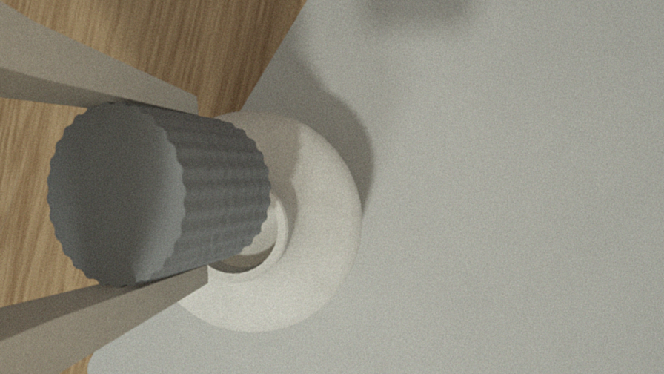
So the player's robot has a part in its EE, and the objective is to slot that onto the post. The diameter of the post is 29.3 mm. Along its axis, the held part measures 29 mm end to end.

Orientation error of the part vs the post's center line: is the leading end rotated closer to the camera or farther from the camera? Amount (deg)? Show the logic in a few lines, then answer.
If it were straight, the part would be seen about 18° from end-on
It's seen about 37° from end-on
Its rear end leans 37 - 18 = 19° farther from the camera, so its leading end points closer to the camera
Answer: Closer, 19 deg
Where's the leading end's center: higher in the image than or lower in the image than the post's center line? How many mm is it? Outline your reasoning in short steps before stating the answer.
Leading end at (209, 189), post at (233, 228)
Gap along the axis ≈ 8.5 mm
Pushed straight on, it lands at (220, 189)
Its miss has a component of 41.4 px up in the image
Scale that way ≈ 3.76 px/mm
Offset = 41.4 / 3.76 = 11.0 mm
Answer: Higher, 11.0 mm
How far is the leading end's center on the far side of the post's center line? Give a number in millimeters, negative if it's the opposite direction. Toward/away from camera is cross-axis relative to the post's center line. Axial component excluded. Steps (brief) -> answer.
Leading end at (209, 189), post at (233, 228)
Gap along the axis ≈ 8.5 mm
Pushed straight on, it lands at (220, 189)
Its miss has a component of 5.0 px farther from the camera
Scale that way ≈ 3.7 px/mm
Offset = 5.0 / 3.7 = 1.4 mm
Answer: 1.4
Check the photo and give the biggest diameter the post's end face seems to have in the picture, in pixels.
105 px
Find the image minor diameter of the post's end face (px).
103 px
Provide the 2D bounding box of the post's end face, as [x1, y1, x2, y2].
[181, 176, 285, 281]
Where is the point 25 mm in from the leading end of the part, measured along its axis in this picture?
(129, 194)
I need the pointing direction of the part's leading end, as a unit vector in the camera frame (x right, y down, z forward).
[0.37, -0.04, 0.93]
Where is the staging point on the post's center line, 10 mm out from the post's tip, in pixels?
(222, 232)
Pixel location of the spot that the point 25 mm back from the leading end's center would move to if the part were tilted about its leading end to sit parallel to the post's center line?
(168, 191)
